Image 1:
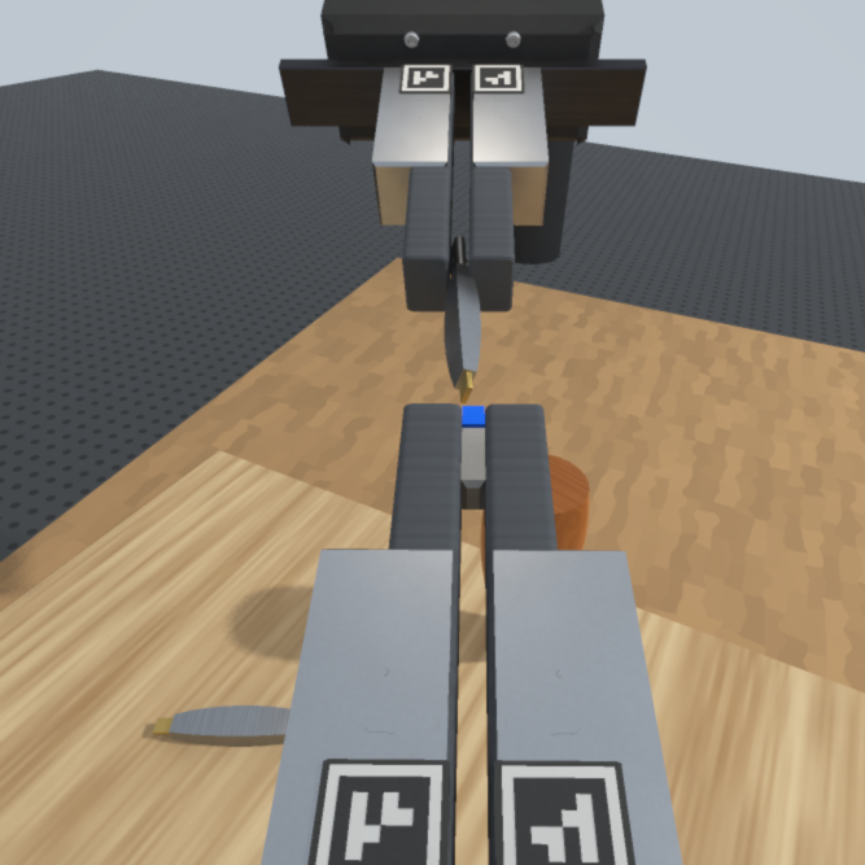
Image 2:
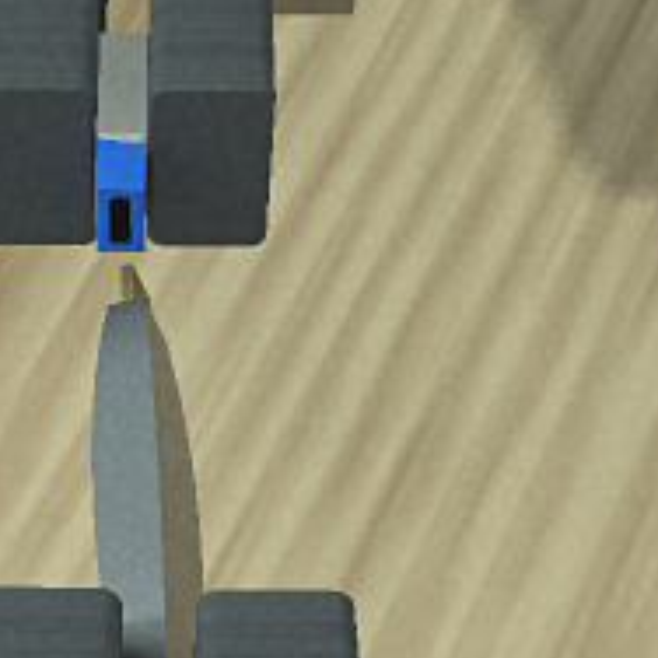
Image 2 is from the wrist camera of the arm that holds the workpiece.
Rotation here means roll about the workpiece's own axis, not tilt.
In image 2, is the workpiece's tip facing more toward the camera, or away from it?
Away

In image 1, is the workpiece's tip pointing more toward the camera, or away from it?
Toward

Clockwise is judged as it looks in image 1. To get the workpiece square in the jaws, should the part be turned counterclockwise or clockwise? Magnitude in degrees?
Counterclockwise, 20 deg
